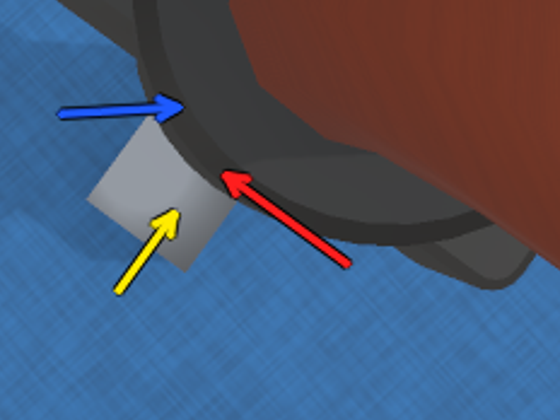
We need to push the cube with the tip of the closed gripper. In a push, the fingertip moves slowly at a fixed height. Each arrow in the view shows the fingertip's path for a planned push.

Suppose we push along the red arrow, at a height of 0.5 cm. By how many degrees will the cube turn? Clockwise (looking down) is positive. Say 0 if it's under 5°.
-17
